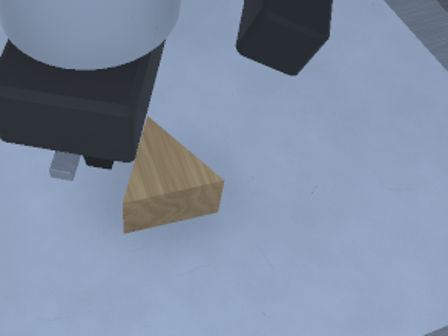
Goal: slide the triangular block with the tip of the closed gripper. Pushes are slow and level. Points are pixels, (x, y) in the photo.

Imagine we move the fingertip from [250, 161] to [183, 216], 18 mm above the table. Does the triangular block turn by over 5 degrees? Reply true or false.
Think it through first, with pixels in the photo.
In the photo, it goes mostly left.
The center of mass is at [163, 181].
The push's line passes below the center of mass.
Pushing left, below the center of mass, turns it clockwise.
Answer: true
